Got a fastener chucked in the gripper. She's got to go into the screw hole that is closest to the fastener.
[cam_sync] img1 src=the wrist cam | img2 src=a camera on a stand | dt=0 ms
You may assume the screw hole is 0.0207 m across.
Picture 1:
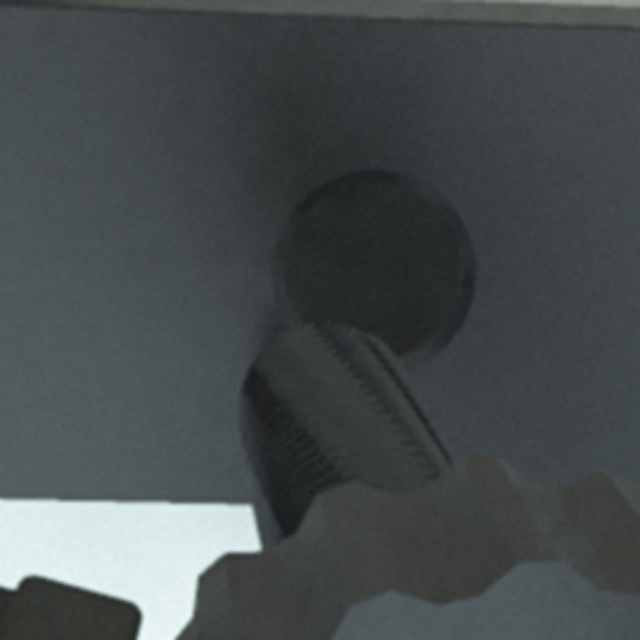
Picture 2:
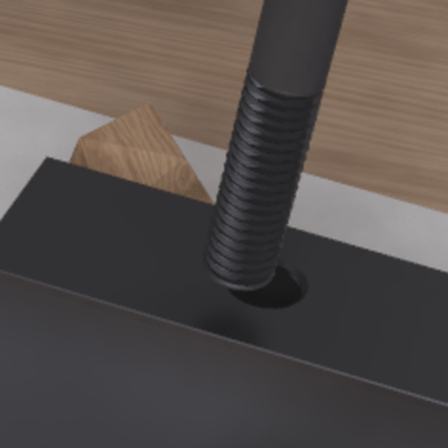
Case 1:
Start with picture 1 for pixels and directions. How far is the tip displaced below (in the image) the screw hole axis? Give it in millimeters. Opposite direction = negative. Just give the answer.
12.4

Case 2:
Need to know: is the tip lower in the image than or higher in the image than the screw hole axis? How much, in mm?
Lower, 12.4 mm

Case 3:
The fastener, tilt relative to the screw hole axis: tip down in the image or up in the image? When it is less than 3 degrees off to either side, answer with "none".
none

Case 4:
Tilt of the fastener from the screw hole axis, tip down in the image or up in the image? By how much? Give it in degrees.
0 degrees

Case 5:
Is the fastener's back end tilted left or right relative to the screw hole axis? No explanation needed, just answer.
Right

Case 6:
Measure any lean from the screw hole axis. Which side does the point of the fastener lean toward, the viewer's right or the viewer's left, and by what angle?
The viewer's left, 4°

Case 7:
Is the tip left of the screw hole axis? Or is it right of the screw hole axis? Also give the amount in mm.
Left, 6.1 mm

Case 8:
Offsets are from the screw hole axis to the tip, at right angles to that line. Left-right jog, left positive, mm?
-6.1 mm
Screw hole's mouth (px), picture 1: (374, 275)
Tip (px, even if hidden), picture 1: (324, 407)
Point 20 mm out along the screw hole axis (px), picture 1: (381, 313)
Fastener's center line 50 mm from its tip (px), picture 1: (374, 551)
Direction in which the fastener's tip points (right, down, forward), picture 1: [-0.12, -0.42, 0.90]
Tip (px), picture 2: (237, 268)
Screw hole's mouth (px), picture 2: (265, 281)
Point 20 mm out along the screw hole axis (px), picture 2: (275, 222)
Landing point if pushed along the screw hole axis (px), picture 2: (232, 302)
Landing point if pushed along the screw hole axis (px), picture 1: (323, 382)
